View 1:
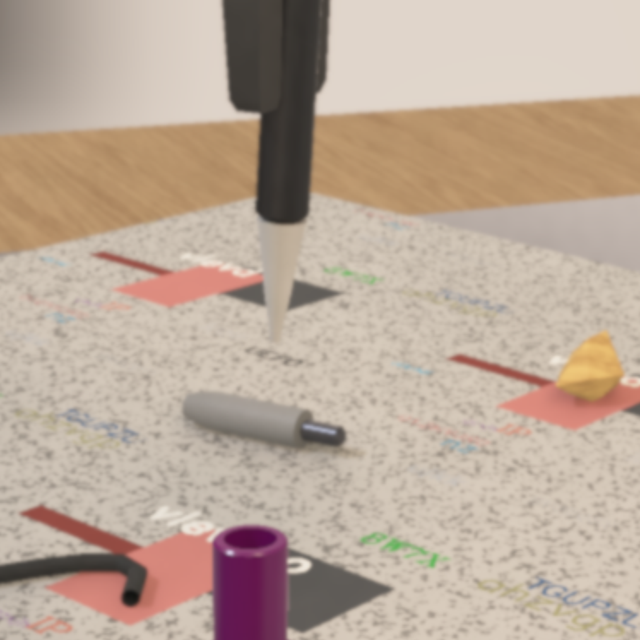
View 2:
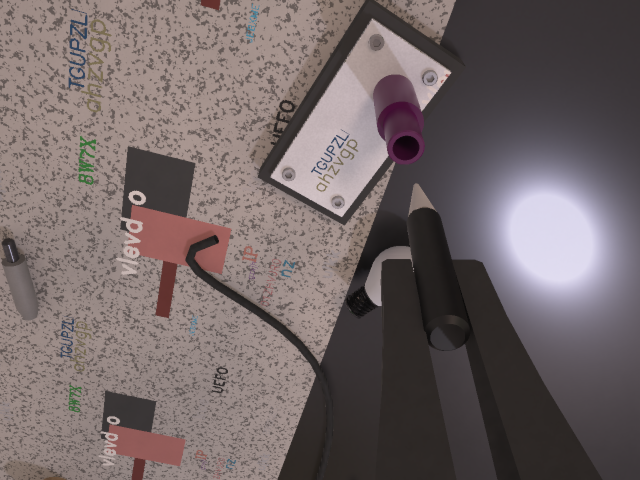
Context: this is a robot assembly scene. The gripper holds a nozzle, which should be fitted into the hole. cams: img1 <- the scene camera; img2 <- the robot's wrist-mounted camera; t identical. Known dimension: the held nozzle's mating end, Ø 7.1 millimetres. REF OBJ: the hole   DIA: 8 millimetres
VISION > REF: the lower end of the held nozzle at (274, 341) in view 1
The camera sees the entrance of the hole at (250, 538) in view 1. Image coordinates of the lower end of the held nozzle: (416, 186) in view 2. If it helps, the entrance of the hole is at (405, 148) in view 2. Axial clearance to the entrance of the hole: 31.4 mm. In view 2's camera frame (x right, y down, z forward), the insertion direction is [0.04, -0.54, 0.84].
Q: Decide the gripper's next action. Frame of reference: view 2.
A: Swing the nozzle's back end 3 degrees away from the camera, pivoting on its leading end. Move the nozzle 4 mm away from the camera. Then push it straight in.
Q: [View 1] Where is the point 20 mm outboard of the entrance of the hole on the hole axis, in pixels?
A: (250, 412)
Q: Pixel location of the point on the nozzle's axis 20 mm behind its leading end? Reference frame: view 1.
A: (282, 207)
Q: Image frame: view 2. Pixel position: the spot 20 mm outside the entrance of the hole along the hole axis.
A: (412, 178)
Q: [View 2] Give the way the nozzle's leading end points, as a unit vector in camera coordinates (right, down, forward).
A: [0.06, -0.51, 0.86]
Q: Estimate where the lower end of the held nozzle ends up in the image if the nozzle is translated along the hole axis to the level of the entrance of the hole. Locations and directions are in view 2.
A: (404, 136)
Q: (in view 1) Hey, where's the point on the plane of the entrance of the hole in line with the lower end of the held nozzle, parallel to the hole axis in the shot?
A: (273, 541)
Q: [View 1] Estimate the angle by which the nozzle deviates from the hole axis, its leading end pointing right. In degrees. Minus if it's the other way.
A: -3
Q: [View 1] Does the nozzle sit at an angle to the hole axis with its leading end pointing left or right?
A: left
